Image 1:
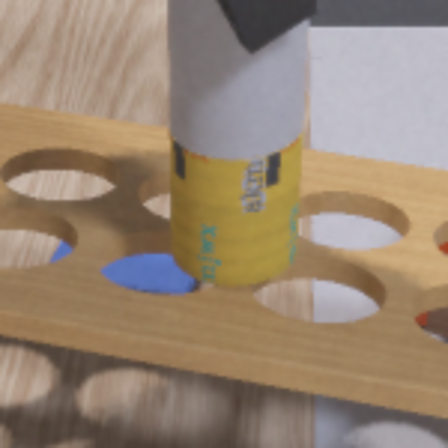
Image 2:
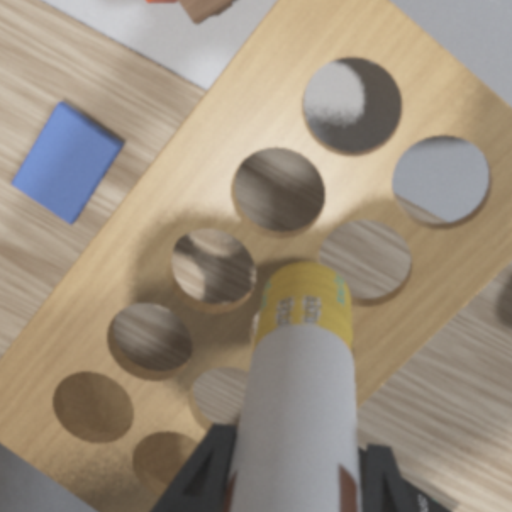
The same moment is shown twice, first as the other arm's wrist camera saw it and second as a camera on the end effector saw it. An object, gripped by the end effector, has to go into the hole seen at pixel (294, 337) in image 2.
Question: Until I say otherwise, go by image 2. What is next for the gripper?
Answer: Swing the object's rear end 5° left and 6° toward the camera, pivoting on its leading end. Shift the object 0.6 mm left and 10.5 mm away from the camera. Then slide it straight in.
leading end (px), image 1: (233, 251)
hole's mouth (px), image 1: (162, 261)
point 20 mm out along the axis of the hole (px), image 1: (172, 130)
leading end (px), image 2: (306, 298)
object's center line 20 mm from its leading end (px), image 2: (302, 364)
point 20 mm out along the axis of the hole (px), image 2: (280, 396)
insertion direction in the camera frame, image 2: [0.09, -0.26, 0.96]
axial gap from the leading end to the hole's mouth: 1.3 mm
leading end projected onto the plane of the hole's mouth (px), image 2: (307, 295)
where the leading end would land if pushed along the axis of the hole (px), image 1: (233, 259)

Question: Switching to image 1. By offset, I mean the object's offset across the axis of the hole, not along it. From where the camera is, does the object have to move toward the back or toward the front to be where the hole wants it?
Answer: front

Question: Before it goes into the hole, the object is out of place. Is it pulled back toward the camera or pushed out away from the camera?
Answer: Pushed out
